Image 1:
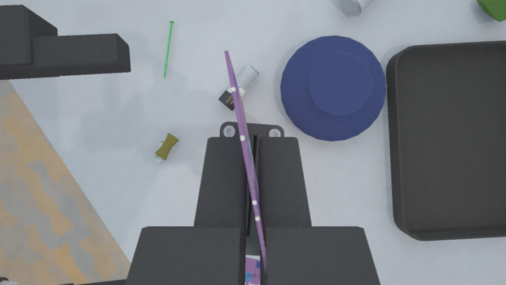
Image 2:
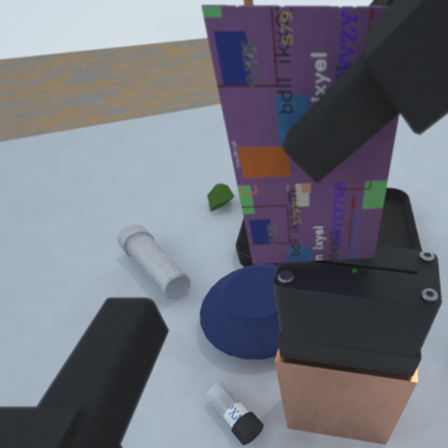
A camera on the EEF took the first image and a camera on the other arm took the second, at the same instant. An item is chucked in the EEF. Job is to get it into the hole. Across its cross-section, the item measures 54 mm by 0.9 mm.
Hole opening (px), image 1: x=251, y=186
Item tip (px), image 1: x=251, y=152
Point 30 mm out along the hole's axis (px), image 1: x=251, y=198
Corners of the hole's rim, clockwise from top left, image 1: x=253, y=137, x=256, y=137, x=249, y=235, x=246, y=235
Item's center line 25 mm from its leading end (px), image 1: x=250, y=155
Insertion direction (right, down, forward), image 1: [0.00, -0.01, 1.00]
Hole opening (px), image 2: x=355, y=264
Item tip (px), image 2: x=314, y=260
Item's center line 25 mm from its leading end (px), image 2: x=314, y=213
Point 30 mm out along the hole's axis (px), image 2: x=362, y=207
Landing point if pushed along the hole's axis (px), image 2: x=314, y=262
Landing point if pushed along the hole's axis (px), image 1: x=251, y=152
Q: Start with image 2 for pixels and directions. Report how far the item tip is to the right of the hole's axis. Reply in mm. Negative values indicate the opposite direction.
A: -18.4
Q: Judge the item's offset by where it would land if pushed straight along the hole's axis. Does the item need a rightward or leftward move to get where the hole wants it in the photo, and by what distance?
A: Rightward, 18.4 mm
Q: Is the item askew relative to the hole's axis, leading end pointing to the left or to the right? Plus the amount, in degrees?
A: 0.0°
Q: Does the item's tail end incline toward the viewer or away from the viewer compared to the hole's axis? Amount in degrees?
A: 0.0°
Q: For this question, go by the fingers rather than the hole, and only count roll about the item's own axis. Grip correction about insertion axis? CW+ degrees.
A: +10.5°
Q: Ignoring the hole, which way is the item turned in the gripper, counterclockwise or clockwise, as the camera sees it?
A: It's turned counterclockwise in the gripper.
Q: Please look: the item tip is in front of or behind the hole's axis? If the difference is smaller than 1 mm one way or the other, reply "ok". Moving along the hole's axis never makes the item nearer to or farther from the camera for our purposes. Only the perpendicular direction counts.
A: ok
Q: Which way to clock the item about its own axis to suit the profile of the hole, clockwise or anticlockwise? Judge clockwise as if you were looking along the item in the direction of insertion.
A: Clockwise
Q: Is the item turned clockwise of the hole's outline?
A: No.
